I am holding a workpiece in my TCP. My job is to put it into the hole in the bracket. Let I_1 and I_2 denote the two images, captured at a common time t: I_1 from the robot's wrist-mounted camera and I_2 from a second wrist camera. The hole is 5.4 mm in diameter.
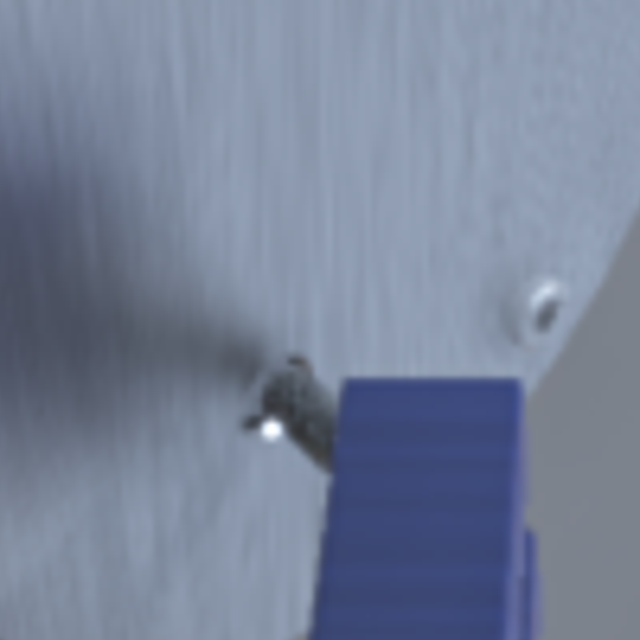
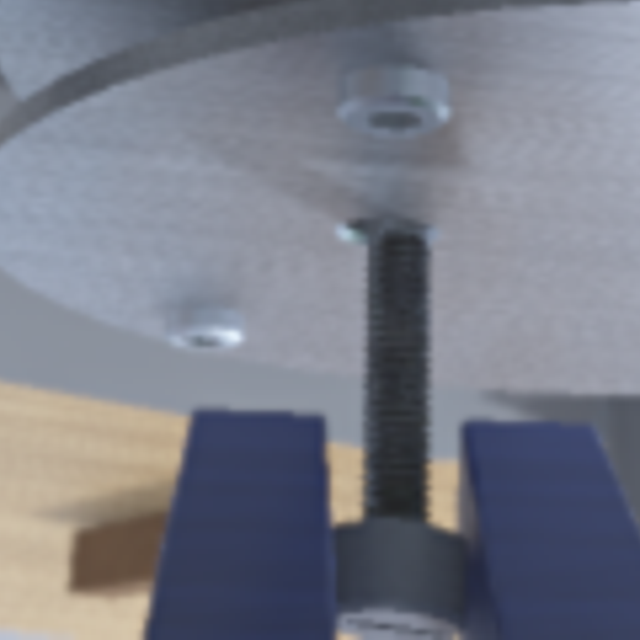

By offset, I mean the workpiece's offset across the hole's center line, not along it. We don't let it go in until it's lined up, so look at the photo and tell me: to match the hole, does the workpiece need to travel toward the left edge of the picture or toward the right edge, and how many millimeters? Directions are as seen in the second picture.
Toward the left edge, 0.7 mm

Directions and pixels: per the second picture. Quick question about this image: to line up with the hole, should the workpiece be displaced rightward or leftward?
It should be displaced leftward.

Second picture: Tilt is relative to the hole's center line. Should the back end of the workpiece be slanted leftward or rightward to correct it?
It should be slanted rightward.

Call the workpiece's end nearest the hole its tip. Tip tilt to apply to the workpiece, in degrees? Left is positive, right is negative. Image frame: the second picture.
+2°

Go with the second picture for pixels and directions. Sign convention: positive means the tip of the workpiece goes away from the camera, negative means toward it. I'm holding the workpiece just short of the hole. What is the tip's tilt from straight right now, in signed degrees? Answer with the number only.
7
